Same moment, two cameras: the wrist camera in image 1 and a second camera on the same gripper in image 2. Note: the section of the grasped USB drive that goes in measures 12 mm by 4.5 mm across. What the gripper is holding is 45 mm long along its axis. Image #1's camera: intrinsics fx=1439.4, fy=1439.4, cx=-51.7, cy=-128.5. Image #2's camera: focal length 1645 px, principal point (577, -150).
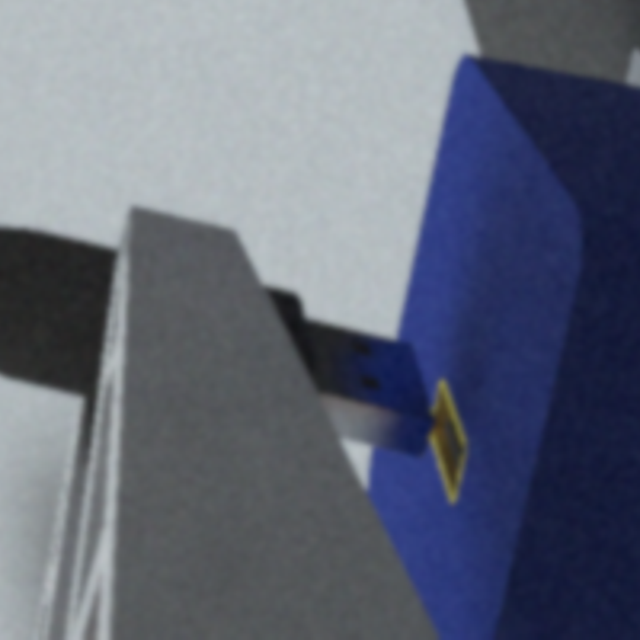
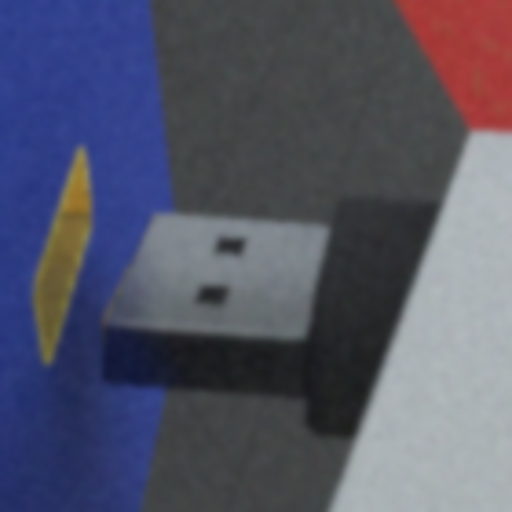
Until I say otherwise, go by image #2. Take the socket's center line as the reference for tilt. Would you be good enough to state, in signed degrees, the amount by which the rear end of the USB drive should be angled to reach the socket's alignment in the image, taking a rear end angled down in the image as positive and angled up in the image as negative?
-5.6°
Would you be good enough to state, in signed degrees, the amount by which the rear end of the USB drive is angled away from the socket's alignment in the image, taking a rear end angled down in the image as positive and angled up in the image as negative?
+5.6°
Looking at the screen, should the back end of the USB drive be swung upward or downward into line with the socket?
upward
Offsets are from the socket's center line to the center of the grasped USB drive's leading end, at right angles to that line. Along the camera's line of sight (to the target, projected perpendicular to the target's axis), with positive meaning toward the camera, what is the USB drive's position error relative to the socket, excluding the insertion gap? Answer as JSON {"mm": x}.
{"mm": -2.1}
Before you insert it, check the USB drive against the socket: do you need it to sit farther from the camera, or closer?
Closer
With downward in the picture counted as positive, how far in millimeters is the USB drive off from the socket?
+2.7 mm
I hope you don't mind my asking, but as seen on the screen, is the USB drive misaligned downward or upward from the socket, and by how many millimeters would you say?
Downward, 2.7 mm
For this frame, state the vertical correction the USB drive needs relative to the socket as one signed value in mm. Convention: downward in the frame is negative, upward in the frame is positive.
+2.7 mm
